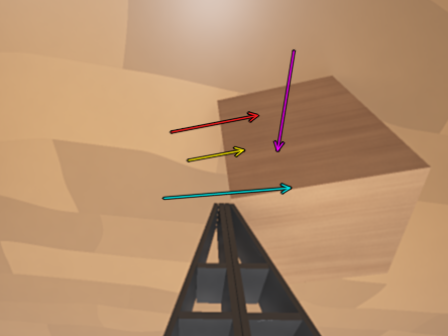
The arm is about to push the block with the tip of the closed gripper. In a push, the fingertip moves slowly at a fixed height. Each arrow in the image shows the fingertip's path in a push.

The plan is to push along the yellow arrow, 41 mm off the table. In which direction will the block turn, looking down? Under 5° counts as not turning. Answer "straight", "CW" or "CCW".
CW
